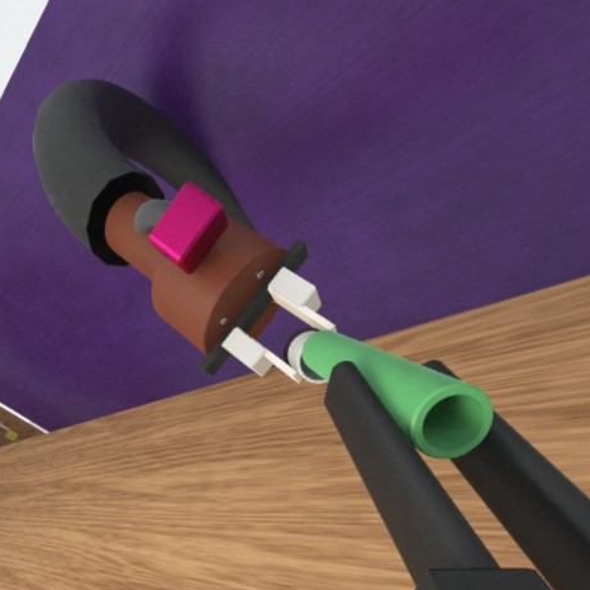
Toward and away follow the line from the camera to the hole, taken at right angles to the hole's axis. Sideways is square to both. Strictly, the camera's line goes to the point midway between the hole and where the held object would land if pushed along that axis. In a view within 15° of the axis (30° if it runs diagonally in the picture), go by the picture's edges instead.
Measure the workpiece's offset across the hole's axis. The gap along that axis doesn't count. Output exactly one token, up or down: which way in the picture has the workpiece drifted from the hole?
up
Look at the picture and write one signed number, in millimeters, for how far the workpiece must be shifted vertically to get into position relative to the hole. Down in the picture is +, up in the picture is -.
+4.8 mm
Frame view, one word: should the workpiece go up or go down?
down
